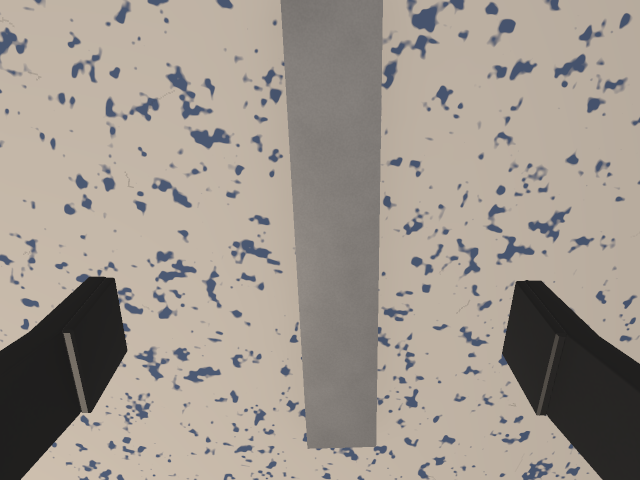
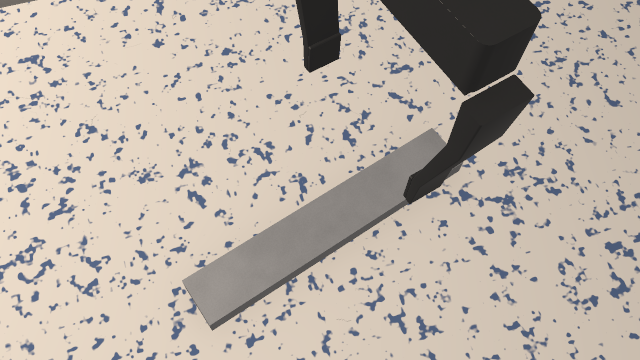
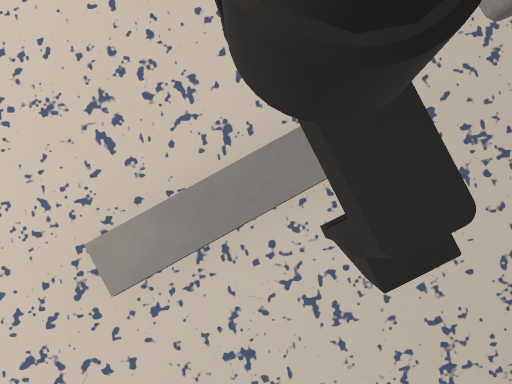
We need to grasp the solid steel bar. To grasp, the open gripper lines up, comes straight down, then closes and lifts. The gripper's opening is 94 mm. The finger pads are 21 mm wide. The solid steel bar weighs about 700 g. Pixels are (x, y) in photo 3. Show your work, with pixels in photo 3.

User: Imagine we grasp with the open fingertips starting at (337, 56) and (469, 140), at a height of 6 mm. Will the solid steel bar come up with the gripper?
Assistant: Way in: clear.
The fingers overlap it by 6 mm from their tips.
They meet a corner or a slope.
That's too steep for friction to hold.
Answer: No.
